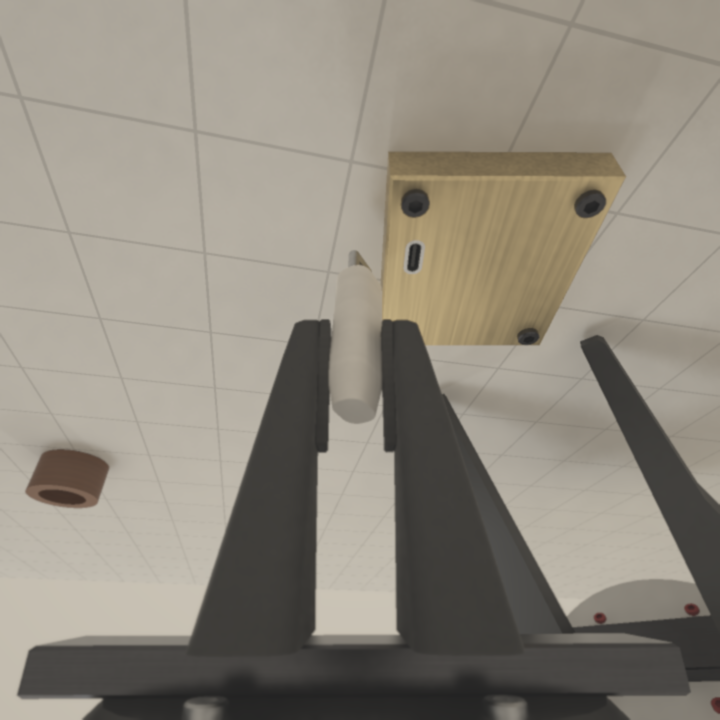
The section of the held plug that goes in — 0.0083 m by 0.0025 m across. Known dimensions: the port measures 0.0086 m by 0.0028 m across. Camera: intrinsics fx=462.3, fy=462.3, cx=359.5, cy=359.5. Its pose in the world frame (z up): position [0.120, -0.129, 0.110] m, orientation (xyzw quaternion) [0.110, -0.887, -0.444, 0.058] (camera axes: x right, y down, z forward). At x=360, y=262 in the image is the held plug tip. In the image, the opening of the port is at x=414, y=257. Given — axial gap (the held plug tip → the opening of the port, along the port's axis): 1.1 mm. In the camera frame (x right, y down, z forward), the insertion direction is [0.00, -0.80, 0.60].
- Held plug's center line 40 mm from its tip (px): x=354, y=408
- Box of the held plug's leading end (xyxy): [348, 249, 371, 274]
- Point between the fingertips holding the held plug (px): x=356, y=325
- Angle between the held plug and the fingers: 13°
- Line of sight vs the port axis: 41°
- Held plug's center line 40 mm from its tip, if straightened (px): x=361, y=411
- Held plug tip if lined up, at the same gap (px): x=414, y=261
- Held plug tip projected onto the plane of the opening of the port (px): x=360, y=259
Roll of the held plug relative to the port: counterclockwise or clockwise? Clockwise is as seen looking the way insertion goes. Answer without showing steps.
Counterclockwise
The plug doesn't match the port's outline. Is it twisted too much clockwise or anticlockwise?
anticlockwise
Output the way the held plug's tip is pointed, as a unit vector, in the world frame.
[-0.04, 0.02, -1.00]
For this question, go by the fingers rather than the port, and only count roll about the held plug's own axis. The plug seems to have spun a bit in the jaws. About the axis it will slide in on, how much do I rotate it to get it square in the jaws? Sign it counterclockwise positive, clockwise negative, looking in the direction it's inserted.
-30°
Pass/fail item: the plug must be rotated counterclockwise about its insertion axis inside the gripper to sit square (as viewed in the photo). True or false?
False
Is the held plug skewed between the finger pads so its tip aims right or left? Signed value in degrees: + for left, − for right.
-2
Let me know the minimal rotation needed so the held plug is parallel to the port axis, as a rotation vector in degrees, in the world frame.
[-1, -2, 0]
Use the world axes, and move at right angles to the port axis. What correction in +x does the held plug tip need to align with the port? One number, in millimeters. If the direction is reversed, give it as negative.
-12
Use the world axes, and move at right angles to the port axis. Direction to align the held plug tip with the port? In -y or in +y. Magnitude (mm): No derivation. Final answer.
-y, 3 mm
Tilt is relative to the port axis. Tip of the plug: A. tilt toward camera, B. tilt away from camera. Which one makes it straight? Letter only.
A
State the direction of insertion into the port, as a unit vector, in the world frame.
[0.00, 0.00, -1.00]
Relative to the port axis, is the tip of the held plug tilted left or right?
Right
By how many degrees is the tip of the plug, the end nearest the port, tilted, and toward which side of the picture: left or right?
2° to the right
